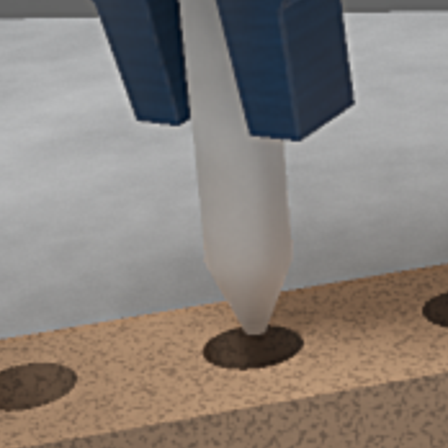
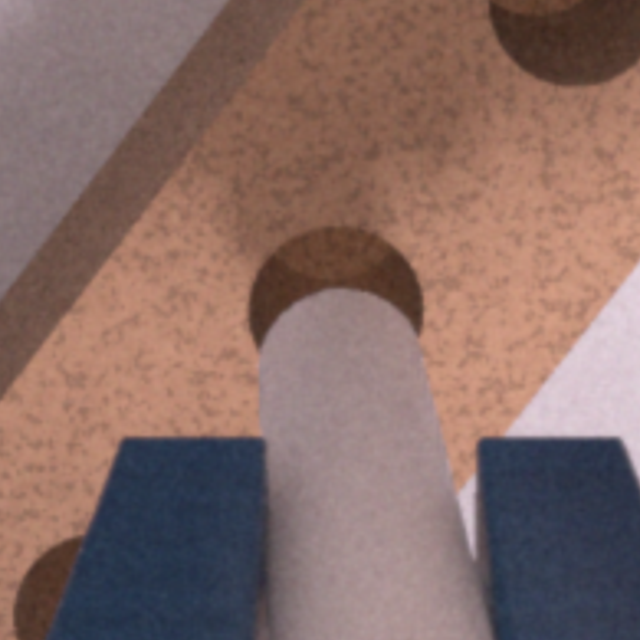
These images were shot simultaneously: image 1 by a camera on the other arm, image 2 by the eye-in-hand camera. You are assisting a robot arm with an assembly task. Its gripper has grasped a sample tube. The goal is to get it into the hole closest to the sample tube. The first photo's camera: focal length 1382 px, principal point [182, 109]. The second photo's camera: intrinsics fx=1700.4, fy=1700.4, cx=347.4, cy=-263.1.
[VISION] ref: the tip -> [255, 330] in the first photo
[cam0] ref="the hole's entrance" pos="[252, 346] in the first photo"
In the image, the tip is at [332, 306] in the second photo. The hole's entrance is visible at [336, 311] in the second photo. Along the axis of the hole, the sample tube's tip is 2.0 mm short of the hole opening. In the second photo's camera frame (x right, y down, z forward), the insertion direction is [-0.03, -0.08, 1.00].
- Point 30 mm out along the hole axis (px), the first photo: [229, 149]
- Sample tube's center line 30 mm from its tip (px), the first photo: [237, 134]
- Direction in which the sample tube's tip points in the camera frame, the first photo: [0.10, 0.95, 0.30]
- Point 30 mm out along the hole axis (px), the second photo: [344, 502]
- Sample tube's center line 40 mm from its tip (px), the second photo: [371, 592]
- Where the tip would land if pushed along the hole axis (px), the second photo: [331, 296]
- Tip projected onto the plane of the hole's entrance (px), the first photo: [256, 342]

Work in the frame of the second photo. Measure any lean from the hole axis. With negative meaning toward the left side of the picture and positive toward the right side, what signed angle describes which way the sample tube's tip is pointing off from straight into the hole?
-2°

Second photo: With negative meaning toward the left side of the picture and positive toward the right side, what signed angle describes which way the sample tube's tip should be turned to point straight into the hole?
+2°

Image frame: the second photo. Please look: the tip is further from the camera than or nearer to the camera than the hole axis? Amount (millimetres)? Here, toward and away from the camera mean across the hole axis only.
Nearer, 1 mm

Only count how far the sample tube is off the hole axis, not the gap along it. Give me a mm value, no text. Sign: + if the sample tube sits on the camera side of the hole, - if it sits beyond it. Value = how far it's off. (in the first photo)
-1

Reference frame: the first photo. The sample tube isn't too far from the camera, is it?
Yes, it is.
